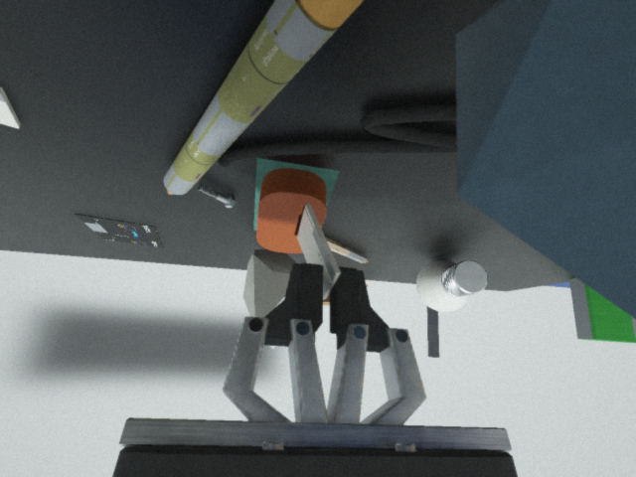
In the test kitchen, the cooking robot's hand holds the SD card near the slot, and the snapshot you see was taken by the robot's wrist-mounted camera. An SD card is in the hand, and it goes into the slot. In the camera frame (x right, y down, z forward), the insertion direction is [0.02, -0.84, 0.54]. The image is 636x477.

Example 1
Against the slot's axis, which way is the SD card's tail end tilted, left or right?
Right

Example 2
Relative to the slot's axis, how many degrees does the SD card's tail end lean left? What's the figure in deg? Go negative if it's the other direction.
-22

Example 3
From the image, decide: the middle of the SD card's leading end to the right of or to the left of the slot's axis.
Right

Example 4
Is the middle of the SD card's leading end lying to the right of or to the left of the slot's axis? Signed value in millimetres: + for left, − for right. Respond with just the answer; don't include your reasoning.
-1.0

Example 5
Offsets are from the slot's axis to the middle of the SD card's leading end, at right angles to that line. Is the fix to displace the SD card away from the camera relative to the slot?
Yes

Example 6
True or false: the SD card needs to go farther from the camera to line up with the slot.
True

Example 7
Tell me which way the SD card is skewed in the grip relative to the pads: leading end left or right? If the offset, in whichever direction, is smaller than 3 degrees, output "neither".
Left

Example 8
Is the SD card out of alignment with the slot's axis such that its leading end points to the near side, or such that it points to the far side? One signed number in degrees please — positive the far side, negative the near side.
-2

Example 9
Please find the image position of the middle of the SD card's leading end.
(303, 221)

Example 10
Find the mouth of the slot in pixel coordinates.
(300, 221)

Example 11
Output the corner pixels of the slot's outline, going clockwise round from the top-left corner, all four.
(302, 204), (308, 205), (299, 236), (294, 235)

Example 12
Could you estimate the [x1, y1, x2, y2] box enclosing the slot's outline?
[294, 204, 308, 236]

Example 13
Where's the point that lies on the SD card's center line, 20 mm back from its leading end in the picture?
(319, 261)

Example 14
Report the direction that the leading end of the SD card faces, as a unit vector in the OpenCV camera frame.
[-0.35, -0.81, 0.46]

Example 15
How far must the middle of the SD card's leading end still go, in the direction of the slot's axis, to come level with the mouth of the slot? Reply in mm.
7.0 mm

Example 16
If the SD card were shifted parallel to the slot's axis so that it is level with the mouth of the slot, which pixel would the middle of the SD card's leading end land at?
(303, 208)
